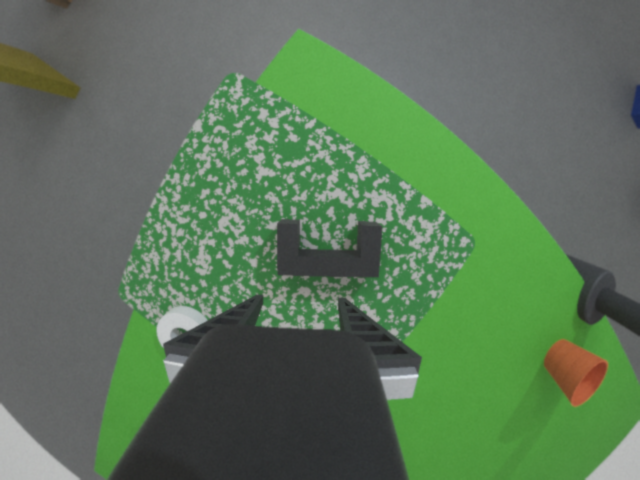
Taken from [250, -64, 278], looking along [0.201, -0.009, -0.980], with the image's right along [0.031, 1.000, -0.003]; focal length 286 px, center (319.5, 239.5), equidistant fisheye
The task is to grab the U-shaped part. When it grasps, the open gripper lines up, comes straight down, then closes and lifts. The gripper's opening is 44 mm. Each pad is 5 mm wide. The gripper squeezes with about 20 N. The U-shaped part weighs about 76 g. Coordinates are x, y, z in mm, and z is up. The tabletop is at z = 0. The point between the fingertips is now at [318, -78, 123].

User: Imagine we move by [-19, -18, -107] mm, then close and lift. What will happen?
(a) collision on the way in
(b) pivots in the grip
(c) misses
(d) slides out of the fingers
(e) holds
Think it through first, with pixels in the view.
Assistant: Open fingertips: [265, 235] and [312, 236]
Their height above the table: 17 mm
Way in: clear.
The fingers overlap it by 13 mm from their tips.
Width at the pads: 18 mm
Once gripped, the pads press on it head-on.
Weight: about 76 g
Center of mass: [328, 253], 41 mm horizontally from the middle of where it's gripped
The pads can hold that.
Answer: e
